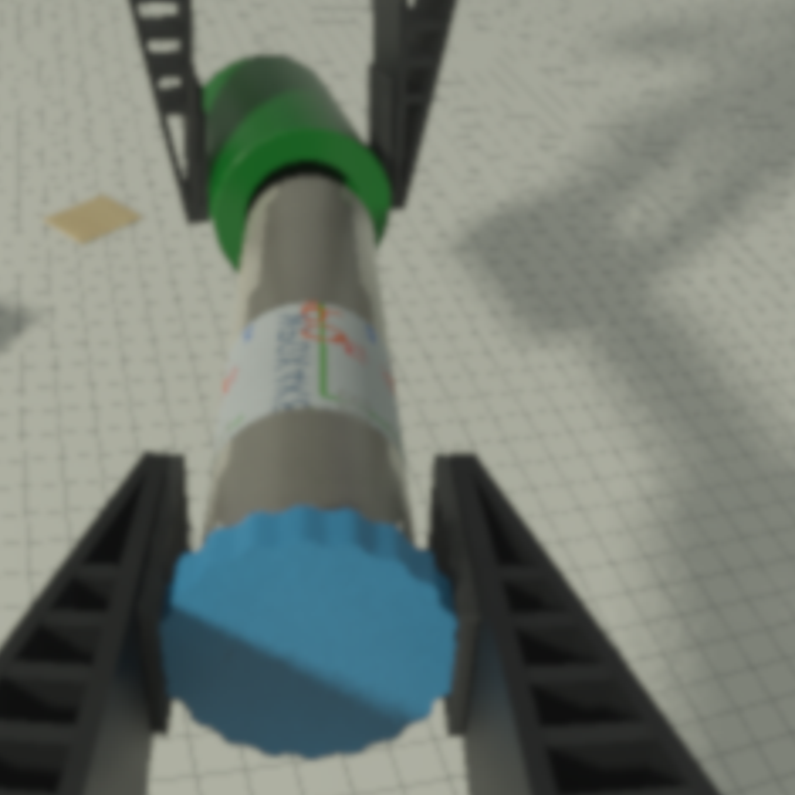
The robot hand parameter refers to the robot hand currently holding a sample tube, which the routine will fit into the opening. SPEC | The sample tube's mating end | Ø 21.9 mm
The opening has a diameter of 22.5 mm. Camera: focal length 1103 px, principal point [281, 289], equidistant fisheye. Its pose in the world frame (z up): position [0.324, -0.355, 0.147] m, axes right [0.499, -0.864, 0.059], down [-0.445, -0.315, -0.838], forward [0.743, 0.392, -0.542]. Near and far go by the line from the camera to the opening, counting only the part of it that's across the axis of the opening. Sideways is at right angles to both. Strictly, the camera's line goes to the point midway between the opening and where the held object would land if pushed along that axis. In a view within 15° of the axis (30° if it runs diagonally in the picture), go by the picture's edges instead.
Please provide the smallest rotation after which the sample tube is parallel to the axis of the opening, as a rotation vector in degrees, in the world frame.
[3, -2, 11]
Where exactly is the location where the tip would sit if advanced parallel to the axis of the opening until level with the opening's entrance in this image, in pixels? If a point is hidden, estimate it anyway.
[292, 196]
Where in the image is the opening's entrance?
[303, 214]
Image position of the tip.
[309, 235]
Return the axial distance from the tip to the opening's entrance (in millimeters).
17.7
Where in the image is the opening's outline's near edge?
[281, 164]
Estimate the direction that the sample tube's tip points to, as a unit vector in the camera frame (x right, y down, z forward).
[0.02, -0.40, 0.91]
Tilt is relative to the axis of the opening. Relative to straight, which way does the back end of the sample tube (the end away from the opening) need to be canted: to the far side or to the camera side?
Far side
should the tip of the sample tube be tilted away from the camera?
no
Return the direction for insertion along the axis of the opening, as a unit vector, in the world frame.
[0.77, 0.62, -0.10]
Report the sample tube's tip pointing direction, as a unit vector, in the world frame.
[0.87, 0.47, -0.15]
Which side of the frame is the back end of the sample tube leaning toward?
Left
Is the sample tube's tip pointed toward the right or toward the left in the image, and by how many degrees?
Toward the right, 8°
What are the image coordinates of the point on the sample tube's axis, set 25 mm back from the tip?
[309, 294]
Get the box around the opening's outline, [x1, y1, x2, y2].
[245, 159, 361, 267]
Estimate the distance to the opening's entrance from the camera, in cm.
20.9 cm
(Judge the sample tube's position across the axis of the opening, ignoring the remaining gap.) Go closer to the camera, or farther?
Farther.
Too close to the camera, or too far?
Too close.
